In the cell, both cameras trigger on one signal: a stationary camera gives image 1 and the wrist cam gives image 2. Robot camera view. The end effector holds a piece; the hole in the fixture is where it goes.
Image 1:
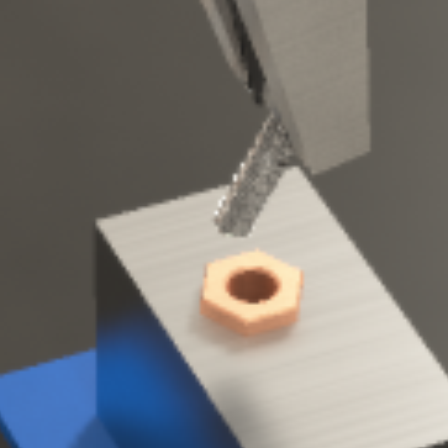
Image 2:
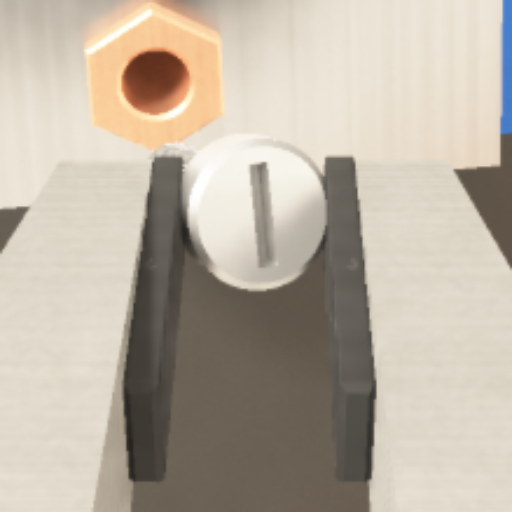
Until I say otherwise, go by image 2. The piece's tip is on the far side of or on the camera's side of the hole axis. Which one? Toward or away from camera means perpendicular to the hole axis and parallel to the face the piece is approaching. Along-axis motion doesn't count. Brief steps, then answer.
Image 2: leading end at [172, 172], hole at [156, 84]
Image 1: leading end at [231, 225], hole at [251, 284]
Let g be the gap along the axis, d the offset away from image 2's camera, and s the offset to the right in image 2
s ≈ 0.9 mm
In image 2 it looks 8.7 mm out along the axis: 0.36 g + 0.93 d - 0.01 s = 8.7
In image 1 it looks 8.4 mm out along the axis: 0.76 g - 0.3 d - 0.58 s = 8.4
Solving: g = 13.4 mm, d = 4.2 mm
Answer: far side
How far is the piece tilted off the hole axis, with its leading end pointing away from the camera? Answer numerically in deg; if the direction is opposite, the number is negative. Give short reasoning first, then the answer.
Leading end at [172, 172]
30 mm back along its center line: [260, 213]
If it were straight, that would be at [190, 341]
The difference has a component of 105.3 px towards the camera
At about 11.79 px/mm, that's 105.3 / 11.79 = 8.9 mm
Its rear end leans asin(8.9 / 30) = 17° that way, so its leading end points away from the camera
Answer: 17
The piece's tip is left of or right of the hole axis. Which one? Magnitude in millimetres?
right, 0.9 mm
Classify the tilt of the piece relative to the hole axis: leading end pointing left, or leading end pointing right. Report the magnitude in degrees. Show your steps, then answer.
Leading end at [172, 172]
30 mm back along its center line: [260, 213]
If it were straight, that would be at [190, 341]
The difference has a component of 81.4 px right
At about 13.15 px/mm, that's 81.4 / 13.15 = 6.2 mm
Its rear end leans asin(6.2 / 30) = 12° that way, so its leading end points left
Answer: left, 12 deg
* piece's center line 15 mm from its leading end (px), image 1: [270, 154]
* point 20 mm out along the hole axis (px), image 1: [255, 179]
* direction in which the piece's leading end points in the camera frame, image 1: [-0.36, 0.60, 0.71]
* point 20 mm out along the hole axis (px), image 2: [162, 162]
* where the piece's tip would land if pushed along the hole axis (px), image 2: [167, 119]
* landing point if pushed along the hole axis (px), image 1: [229, 295]
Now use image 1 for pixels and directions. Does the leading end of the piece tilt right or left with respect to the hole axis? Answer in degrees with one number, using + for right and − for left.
-21
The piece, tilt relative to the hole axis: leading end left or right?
left
